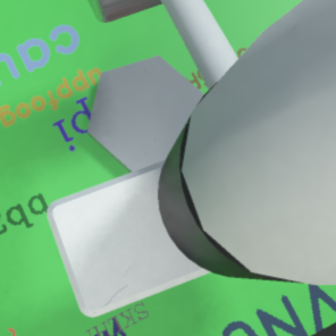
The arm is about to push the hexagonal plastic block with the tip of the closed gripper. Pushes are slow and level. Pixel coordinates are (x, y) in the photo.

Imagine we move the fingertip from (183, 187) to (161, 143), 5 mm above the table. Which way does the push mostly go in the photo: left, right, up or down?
up

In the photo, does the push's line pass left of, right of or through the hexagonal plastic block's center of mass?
Through it

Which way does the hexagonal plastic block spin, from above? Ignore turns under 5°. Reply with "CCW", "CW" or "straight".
straight
